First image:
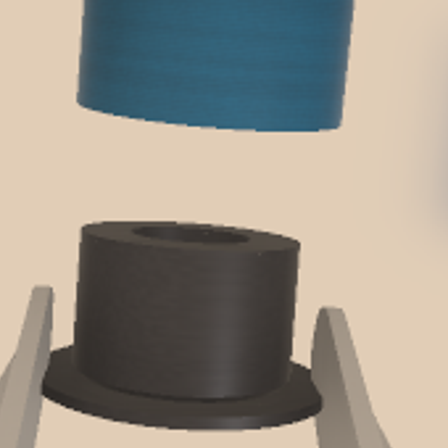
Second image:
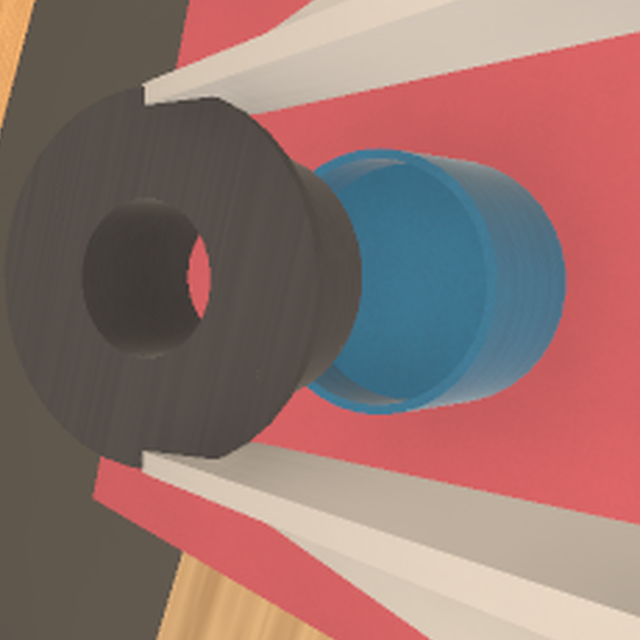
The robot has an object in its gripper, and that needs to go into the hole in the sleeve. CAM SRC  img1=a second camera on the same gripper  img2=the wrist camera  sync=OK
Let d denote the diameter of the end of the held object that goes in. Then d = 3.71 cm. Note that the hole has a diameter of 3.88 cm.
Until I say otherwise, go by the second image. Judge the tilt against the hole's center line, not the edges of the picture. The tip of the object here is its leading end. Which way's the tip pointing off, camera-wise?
Away from the camera.
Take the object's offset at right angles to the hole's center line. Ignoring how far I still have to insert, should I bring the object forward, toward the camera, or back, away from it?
I should bring it forward.
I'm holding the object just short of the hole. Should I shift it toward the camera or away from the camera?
I should shift it toward the camera.
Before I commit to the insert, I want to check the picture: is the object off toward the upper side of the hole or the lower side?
It's off toward the upper side in the picture.
